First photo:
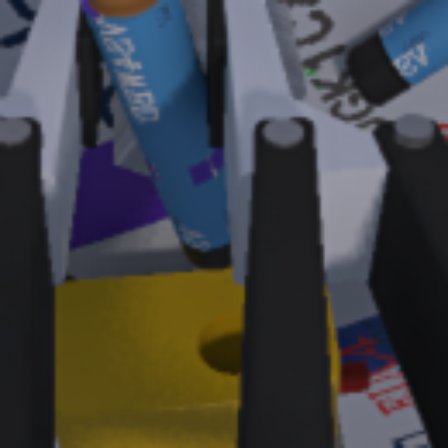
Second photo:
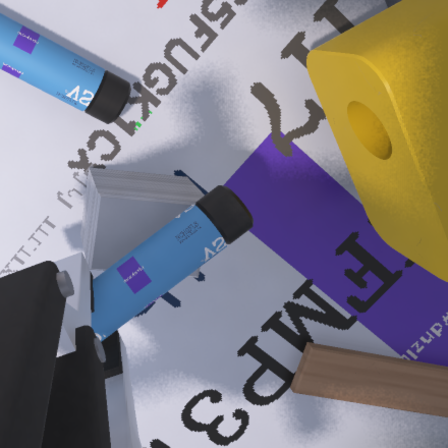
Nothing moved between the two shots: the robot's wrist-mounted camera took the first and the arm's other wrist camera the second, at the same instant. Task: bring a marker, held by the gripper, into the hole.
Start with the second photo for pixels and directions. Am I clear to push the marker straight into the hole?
Not yet. Tilt the marker's back end 8.7° up in the image and 2.5° farther from the camera, pivoting on its leading end. Then slide it straight in.
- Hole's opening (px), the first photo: (236, 342)
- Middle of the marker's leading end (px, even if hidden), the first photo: (219, 243)
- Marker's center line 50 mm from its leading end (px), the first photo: (156, 72)
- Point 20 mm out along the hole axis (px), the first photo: (230, 291)
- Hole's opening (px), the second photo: (368, 130)
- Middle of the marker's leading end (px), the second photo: (238, 203)
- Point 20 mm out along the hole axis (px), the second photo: (295, 169)
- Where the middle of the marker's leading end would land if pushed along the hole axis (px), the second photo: (369, 133)
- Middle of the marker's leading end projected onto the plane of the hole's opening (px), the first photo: (232, 342)
